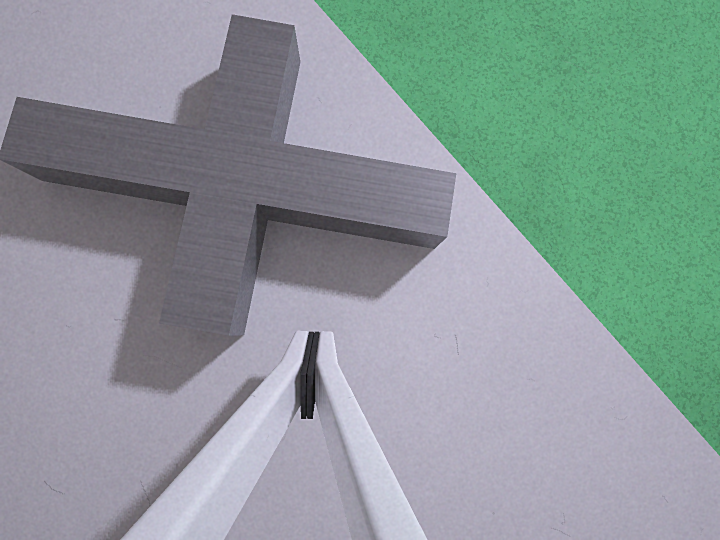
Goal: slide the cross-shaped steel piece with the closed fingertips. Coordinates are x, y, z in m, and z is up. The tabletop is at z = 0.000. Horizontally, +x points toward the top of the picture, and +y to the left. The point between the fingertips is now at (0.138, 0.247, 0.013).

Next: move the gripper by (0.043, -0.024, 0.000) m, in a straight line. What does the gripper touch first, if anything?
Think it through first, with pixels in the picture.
Path of the gripper's tip: (314, 351) to (389, 219)
Height above the table: 0.013 m to 0.013 m
After 0.038 m, a finger hits the cross-shaped steel piece at (389, 229).
Answer: The cross-shaped steel piece

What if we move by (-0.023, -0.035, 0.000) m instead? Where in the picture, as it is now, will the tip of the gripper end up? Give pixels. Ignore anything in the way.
(426, 426)

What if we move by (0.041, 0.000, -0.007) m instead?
(317, 229)
